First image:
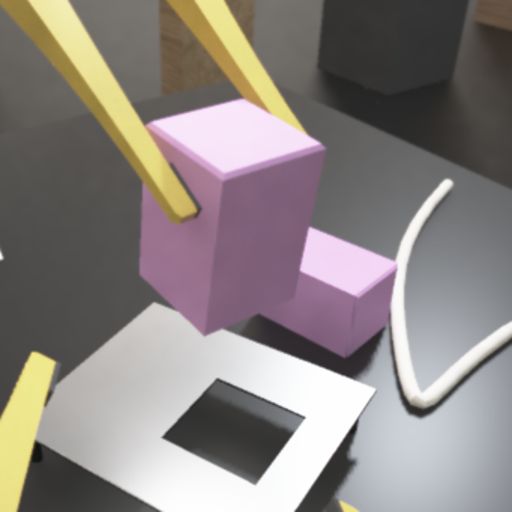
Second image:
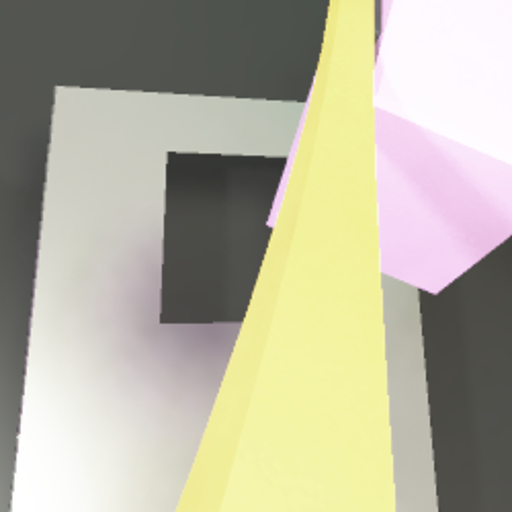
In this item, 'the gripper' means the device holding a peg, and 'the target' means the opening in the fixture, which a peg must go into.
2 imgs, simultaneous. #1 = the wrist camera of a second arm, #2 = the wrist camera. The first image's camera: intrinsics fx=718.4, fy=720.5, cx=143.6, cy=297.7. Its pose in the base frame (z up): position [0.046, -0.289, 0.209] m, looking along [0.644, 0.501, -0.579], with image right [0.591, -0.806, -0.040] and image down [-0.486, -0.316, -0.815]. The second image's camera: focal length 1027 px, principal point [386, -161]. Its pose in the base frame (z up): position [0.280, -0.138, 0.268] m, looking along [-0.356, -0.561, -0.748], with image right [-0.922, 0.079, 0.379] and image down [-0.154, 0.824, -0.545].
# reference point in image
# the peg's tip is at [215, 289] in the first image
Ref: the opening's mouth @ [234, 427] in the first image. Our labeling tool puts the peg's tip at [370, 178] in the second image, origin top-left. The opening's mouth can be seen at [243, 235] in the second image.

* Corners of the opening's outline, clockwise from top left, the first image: [217, 377], [307, 416], [255, 486], [160, 437]
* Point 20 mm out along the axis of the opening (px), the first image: [236, 385]
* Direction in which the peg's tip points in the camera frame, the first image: [-0.04, 0.78, 0.63]
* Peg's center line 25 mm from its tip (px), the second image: [422, 122]
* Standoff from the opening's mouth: 63 mm
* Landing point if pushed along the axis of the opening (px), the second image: [274, 257]
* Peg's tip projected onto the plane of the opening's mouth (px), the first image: [212, 434]

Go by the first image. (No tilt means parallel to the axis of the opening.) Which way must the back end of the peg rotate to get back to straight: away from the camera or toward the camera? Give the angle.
Away from the camera, 2.9°

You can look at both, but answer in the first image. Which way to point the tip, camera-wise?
Toward the camera.

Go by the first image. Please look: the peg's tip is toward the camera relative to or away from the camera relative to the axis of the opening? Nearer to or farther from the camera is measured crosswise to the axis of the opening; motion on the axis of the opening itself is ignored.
Toward

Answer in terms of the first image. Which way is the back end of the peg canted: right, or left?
It's canted right.

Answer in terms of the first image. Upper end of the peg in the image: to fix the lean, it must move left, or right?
left

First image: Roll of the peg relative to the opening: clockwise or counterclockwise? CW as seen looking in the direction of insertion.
Clockwise

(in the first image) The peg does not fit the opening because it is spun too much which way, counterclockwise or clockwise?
clockwise

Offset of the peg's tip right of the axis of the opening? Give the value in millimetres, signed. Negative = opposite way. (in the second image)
8
